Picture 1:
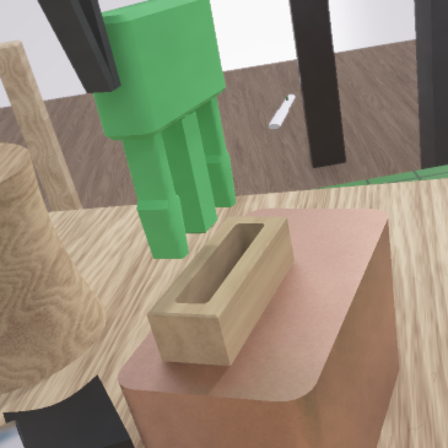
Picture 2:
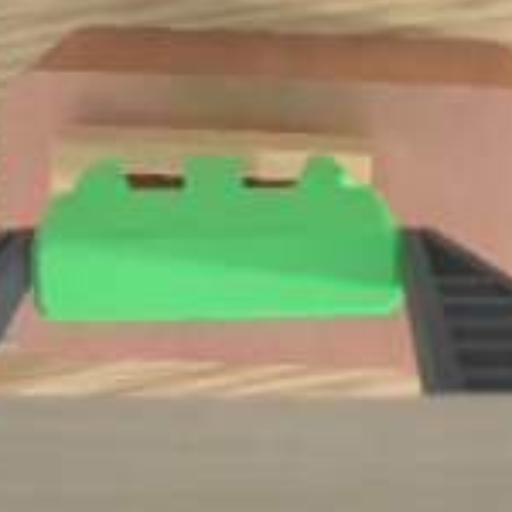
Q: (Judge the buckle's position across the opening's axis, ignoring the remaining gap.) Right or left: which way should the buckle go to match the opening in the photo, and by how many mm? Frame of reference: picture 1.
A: Right, 3.6 mm

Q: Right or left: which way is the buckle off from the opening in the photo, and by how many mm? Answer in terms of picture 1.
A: Left, 3.6 mm

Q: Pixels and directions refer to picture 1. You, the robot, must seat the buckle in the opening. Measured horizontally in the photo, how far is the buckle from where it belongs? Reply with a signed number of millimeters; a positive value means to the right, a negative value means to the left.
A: -3.6 mm

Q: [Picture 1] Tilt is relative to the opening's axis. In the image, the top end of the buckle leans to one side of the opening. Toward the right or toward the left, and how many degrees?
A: Toward the right, 2°

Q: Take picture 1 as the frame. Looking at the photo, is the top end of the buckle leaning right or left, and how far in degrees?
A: Right, 2°

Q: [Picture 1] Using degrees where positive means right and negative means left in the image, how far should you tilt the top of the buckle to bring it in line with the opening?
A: -2°

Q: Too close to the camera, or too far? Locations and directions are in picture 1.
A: Too far.

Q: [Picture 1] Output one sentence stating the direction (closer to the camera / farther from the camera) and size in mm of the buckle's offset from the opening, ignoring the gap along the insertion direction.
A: The buckle is 3.0 mm farther from the camera.

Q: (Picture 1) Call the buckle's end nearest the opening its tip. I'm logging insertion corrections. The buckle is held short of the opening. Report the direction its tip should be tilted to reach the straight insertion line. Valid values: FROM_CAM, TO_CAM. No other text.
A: FROM_CAM

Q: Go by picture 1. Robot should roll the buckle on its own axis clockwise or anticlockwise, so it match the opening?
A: clockwise
